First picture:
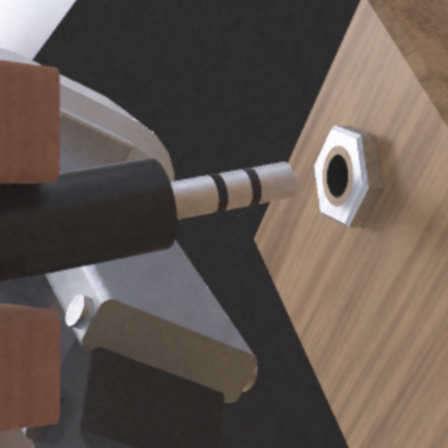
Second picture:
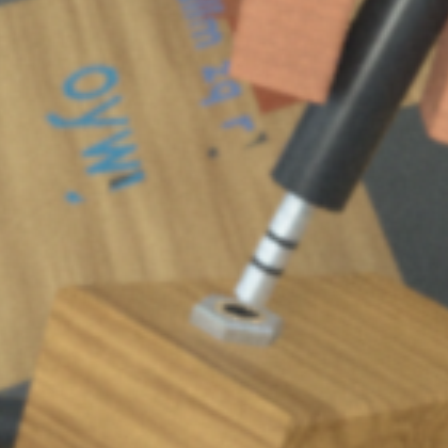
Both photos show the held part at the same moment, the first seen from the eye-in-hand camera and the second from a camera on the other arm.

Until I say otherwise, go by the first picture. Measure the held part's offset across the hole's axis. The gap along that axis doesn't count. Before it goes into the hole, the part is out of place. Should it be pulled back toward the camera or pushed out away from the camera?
Pulled back

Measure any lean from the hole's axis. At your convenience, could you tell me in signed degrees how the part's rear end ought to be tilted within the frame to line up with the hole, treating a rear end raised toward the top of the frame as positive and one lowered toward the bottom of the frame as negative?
+11°

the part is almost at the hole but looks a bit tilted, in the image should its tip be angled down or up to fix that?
its tip should be angled down.

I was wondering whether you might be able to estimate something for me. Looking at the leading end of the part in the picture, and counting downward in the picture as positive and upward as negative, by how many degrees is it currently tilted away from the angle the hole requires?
-11°
